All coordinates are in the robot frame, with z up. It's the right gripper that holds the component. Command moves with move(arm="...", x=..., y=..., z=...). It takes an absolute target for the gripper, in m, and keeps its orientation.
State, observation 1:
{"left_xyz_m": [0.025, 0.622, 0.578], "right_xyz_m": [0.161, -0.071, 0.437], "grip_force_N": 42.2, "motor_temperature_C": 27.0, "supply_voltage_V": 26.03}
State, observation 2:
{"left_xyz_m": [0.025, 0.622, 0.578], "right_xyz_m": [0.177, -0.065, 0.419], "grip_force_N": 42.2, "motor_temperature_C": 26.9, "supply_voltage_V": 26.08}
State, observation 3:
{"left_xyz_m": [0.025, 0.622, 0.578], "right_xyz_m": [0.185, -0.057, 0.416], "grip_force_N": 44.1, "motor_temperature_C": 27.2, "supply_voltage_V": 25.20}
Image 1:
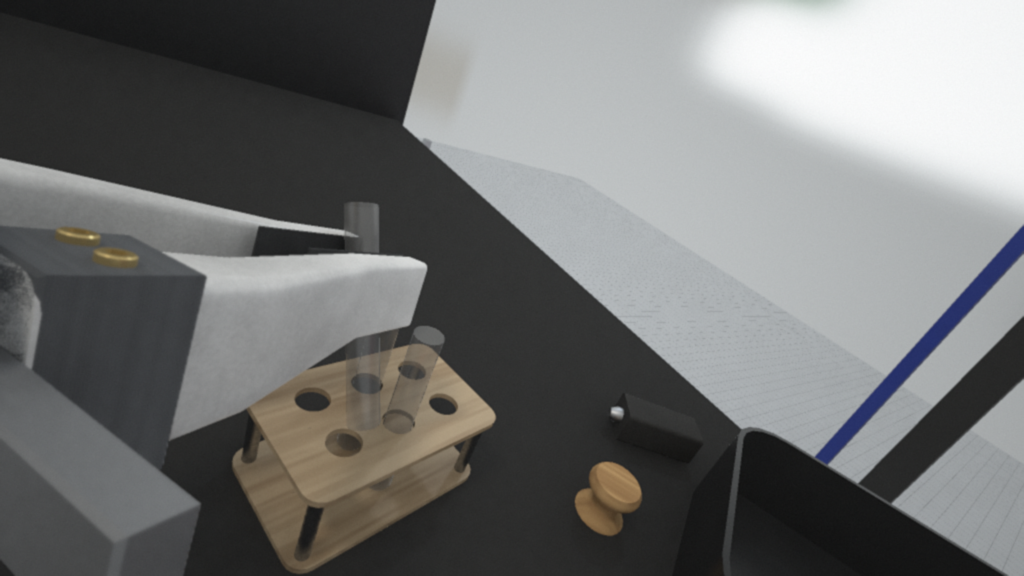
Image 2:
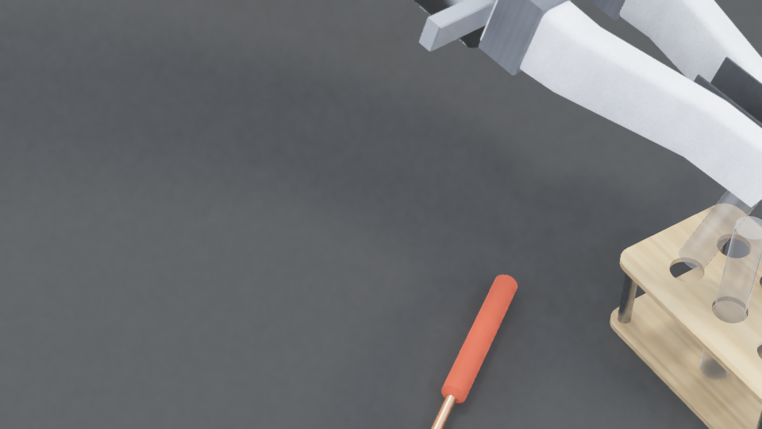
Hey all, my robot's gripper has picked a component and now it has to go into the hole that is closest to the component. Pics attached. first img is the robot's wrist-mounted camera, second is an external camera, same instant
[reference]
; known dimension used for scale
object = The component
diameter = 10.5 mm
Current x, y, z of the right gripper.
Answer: [0.185, -0.057, 0.416]
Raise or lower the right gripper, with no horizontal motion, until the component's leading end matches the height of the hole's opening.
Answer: move(arm="right", x=0.185, y=-0.057, z=0.407)
